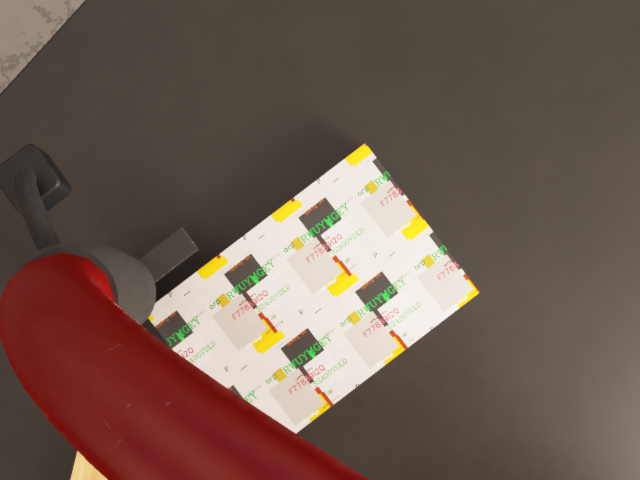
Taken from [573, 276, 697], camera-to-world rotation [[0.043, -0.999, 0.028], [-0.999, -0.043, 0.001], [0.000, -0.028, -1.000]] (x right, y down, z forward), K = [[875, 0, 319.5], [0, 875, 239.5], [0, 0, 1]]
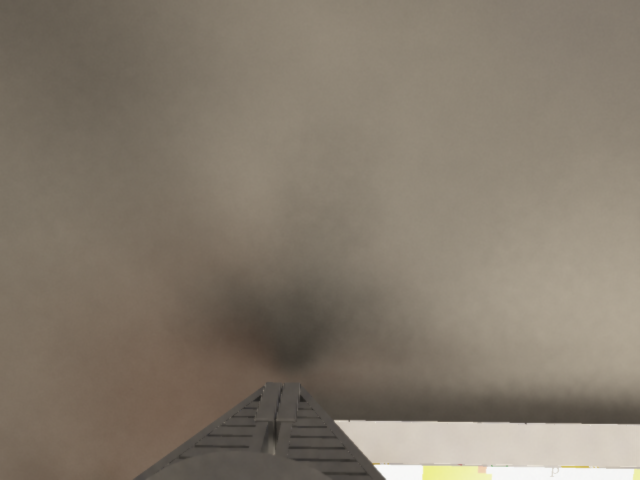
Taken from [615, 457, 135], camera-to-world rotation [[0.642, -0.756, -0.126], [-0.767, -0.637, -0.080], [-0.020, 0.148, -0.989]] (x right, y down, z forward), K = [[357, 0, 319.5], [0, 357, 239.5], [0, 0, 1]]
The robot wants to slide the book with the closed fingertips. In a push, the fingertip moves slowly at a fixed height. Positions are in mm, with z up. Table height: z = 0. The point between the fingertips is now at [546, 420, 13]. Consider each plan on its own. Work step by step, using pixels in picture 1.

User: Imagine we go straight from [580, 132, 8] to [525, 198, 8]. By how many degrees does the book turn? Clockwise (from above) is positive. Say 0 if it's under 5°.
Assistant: Center of mass: [311, 301]
Path: [502, 264] to [415, 330]
Looking along the push, its line passes 68 mm left of the center of mass.
Pushing on the left turns it clockwise.
Answer: 17

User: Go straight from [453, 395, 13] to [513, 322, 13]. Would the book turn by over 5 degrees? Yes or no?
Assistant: Center of mass: [311, 301]
Path: [160, 412] to [257, 338]
Looking along the push, its line passes 3 mm left of the center of mass.
That leaves almost no lever to turn it.
Answer: No
